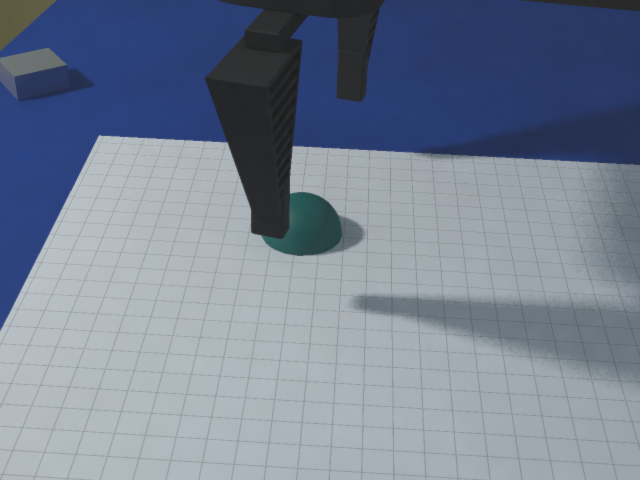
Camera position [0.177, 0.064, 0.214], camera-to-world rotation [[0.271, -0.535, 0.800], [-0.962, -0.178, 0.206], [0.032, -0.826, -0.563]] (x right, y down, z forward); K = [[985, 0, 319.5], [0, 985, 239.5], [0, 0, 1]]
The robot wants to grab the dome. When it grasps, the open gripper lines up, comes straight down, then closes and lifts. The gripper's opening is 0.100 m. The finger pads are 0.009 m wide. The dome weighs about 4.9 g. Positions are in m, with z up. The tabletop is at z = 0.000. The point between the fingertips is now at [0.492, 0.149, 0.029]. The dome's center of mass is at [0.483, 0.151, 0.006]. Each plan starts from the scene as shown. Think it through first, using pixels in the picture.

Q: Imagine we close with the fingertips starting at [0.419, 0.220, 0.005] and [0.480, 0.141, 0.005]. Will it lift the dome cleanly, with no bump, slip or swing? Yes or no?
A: Open fingertips: [58, 282] and [324, 230]
Their height above the table: 0.005 m
Way in: a finger hits the dome at [322, 206].
Answer: No

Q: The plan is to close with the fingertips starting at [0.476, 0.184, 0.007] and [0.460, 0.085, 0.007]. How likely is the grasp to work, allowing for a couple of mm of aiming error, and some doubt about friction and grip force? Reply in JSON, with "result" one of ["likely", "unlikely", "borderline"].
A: Open fingertips: [213, 212] and [460, 283]
Their height above the table: 0.007 m
Way in: clear.
The fingers overlap it by 0.007 m from their tips.
They only catch its edge, so the first finger pushes it aside.
Answer: {"result": "unlikely"}
